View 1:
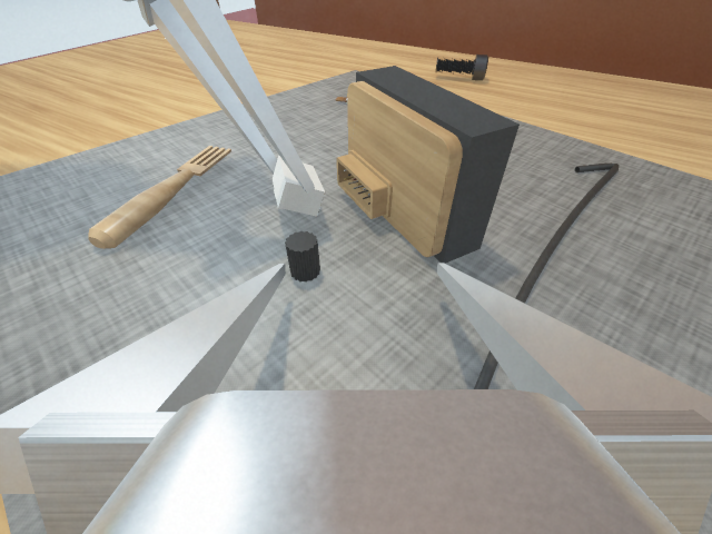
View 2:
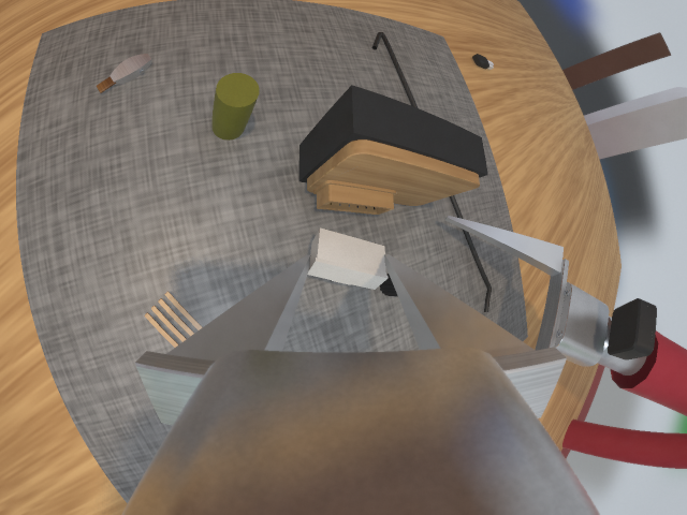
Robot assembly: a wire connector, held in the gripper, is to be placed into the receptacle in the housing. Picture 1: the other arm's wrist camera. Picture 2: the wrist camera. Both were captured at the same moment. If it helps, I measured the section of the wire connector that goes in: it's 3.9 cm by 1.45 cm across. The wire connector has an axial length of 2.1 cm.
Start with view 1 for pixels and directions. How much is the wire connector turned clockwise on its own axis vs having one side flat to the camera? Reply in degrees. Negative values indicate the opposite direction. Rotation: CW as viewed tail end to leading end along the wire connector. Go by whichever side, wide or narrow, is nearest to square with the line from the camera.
20

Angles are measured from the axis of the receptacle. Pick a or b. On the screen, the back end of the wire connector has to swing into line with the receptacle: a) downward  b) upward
a

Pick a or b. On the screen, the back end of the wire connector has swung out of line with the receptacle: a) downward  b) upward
b

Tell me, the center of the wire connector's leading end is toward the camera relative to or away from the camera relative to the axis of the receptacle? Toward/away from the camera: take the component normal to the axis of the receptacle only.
away

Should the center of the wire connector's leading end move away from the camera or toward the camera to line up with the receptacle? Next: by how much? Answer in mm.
toward, 4.6 mm

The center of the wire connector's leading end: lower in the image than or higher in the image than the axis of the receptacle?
higher

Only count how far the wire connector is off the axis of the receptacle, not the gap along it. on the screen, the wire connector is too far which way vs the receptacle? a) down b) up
b

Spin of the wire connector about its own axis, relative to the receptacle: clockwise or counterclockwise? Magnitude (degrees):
counterclockwise, 5 deg

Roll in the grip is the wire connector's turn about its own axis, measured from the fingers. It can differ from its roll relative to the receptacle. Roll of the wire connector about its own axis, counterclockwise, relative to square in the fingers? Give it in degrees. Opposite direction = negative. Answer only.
-23
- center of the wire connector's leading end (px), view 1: (315, 189)
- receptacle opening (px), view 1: (353, 187)
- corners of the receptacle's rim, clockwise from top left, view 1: (337, 161), (370, 192), (370, 215), (338, 182)
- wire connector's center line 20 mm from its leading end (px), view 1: (280, 180)
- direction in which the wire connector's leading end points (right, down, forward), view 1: [0.90, 0.16, 0.41]
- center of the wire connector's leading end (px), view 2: (348, 243)
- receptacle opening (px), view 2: (356, 208)
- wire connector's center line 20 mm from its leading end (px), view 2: (347, 274)
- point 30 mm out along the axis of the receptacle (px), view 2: (357, 259)
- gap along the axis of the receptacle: 21.4 mm
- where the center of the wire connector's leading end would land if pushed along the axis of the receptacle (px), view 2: (347, 207)
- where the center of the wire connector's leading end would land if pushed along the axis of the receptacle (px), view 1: (348, 180)
